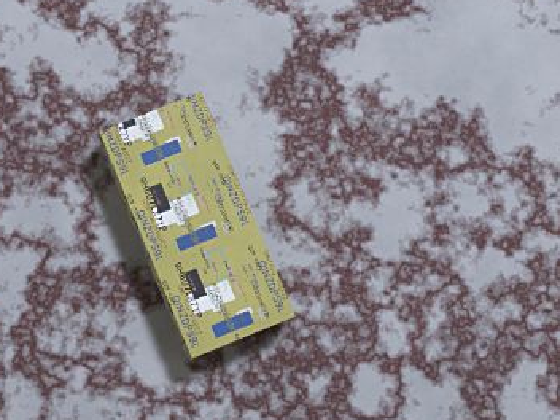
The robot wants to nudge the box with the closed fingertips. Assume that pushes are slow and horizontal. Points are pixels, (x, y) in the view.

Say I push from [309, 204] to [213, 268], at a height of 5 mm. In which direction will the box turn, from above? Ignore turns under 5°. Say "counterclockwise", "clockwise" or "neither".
clockwise
